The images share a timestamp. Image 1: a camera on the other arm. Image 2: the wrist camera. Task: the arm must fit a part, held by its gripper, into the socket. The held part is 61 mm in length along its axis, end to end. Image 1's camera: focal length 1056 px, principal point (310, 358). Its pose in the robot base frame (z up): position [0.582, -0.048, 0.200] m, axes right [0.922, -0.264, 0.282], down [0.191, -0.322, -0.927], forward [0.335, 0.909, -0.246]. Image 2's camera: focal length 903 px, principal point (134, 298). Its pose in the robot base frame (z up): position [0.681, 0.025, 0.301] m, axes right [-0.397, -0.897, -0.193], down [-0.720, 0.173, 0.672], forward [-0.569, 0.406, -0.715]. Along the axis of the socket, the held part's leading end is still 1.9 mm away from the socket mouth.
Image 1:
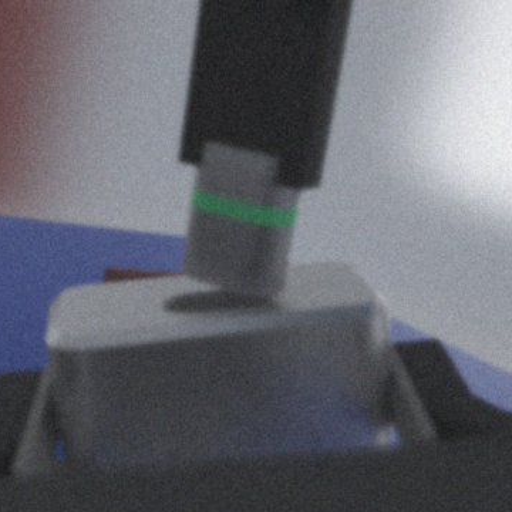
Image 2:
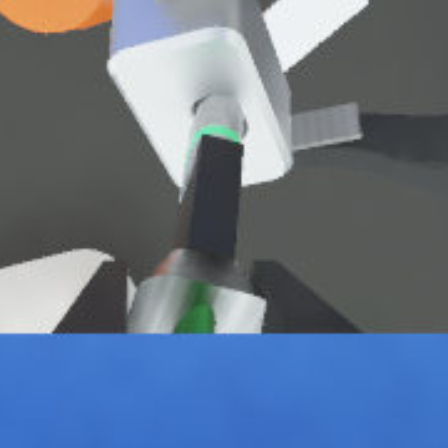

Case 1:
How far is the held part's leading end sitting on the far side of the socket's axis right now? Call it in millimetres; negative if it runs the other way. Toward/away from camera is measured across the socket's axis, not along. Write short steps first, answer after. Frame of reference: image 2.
Image 2: tip at (215, 124), socket at (220, 122)
Image 1: tip at (232, 282), socket at (217, 300)
Let g be the gap along the axis, d the offset away from image 2's camera, and s the offset to the right in image 2
s ≈ -0.8 mm
In image 2 it looks 0.3 mm out along the axis: 0.77 g + 0.64 d = 0.3
In image 1 it looks 1.9 mm across the axis (right is positive): -0.98 d - 0.21 s = 1.9
Solving: g = 1.9 mm, d = -1.8 mm
Answer: -1.8
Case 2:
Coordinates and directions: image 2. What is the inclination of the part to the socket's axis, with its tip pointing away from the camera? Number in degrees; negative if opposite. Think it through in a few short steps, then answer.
Tip at (215, 124)
30 mm back along its center line: (199, 258)
If it were straight, that would be at (215, 286)
The difference has a component of 22.8 px toward the camera
At about 3.55 px/mm, that's 22.8 / 3.55 = 6.4 mm
Its tail end leans asin(6.4 / 30) = 12° that way, so its tip points away from the camera
Answer: 12
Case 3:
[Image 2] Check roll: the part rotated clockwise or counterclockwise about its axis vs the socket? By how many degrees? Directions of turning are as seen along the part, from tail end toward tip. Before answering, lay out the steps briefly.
Across its tip, its midline runs from (194, 118) to (237, 130)
Matched to the socket, that would run from (194, 128) to (237, 119)
So it's rolled about 33° clockwise
Answer: Clockwise, 33°
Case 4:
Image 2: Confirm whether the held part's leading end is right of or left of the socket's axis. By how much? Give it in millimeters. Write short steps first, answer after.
Tip at (215, 124), socket at (220, 122)
Gap along the axis ≈ 1.9 mm
Pushed straight in, it lands at (215, 115)
Its miss has a component of 4.8 px left
Scale that way ≈ 6.16 px/mm
Offset = 4.8 / 6.16 = 0.8 mm
Answer: Left, 0.8 mm
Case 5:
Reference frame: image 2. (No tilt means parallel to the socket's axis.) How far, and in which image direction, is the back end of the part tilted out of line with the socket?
4° to the left
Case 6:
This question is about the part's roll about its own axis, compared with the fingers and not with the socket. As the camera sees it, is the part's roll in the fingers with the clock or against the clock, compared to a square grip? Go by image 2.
with the clock
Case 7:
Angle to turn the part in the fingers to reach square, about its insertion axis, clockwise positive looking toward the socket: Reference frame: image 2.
-12°
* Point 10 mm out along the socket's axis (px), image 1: (210, 214)
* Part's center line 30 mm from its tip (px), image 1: (274, 12)
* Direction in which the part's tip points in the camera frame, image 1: [-0.17, 0.94, 0.30]
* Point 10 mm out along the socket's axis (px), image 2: (220, 171)
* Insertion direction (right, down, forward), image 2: [0.05, -0.88, 0.48]
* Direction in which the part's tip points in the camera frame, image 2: [0.13, -0.75, 0.65]
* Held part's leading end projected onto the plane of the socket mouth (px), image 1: (233, 297)
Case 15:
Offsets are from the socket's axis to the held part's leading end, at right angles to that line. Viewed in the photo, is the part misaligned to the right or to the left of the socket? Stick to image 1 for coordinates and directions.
Right
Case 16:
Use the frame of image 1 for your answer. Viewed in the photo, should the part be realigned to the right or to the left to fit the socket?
Left
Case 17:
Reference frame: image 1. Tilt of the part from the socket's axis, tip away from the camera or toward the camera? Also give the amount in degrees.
Toward, 1°
